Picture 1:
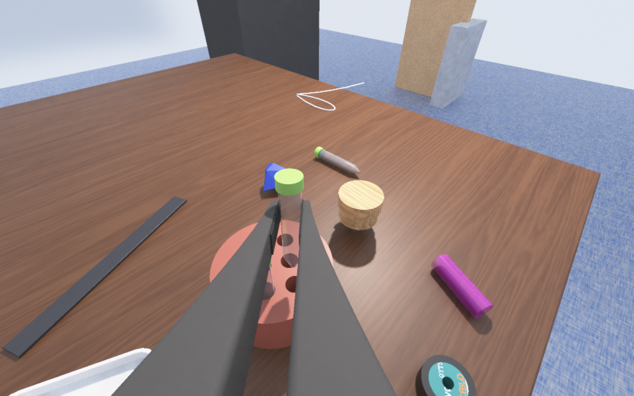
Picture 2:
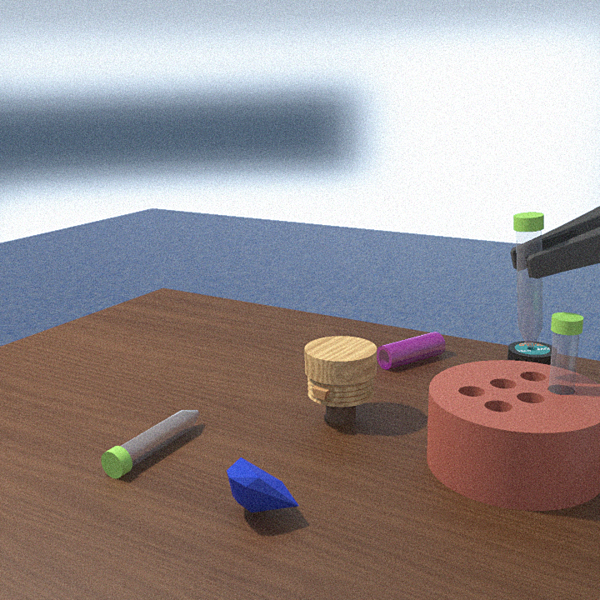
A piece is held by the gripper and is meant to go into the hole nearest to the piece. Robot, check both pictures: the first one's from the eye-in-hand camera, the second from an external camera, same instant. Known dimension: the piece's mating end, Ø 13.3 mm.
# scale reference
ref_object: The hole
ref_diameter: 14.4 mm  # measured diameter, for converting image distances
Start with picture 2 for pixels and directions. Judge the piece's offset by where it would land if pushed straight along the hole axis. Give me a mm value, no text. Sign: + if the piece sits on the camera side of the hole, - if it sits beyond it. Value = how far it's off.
1.7

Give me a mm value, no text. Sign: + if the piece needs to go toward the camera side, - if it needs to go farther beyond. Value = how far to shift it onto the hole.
-1.7

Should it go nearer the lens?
No

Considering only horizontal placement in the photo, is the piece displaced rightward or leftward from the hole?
It's displaced leftward.

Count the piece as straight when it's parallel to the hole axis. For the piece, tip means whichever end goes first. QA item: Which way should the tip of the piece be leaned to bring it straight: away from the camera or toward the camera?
The tip should be leaned 1.8° toward the camera.

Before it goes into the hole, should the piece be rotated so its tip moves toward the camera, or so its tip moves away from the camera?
It should be rotated so its tip moves toward the camera.

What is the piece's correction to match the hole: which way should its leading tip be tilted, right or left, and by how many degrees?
Left, 4.5 degrees
